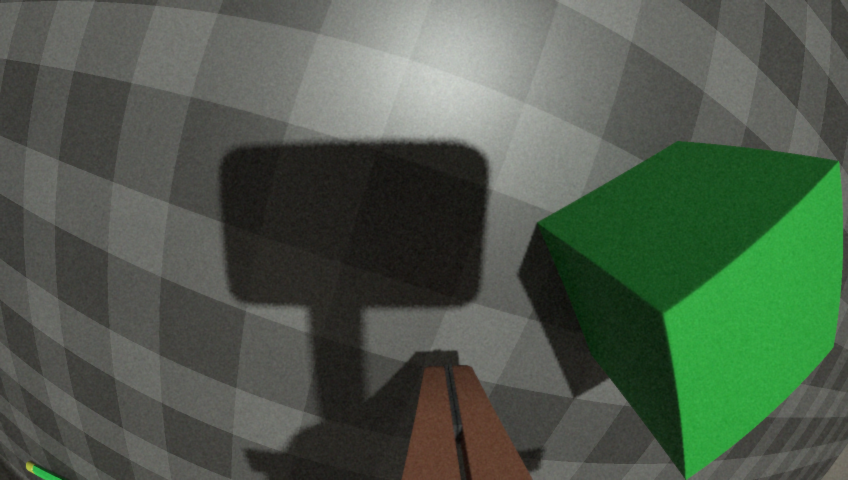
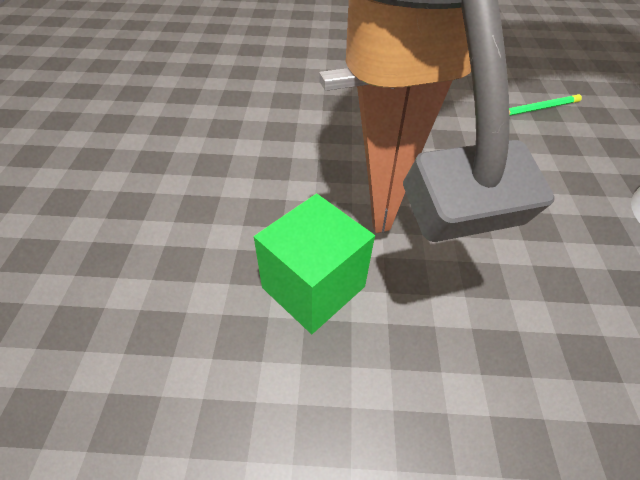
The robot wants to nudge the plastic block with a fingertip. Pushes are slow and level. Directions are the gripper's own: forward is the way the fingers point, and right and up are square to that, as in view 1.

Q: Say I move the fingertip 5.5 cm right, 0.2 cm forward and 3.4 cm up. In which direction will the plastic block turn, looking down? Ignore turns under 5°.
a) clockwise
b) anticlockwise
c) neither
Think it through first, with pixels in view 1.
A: The push goes from [447, 373] to [649, 247].
In view 1, it goes mostly right.
The center of mass is at [697, 285]. Projected to the push's height, it's at [664, 266].
The push's line passes above the center of mass.
Pushing right, above the center of mass, turns it clockwise.
Answer: a

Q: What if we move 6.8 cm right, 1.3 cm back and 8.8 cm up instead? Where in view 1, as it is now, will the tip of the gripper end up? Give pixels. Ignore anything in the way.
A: [741, 52]
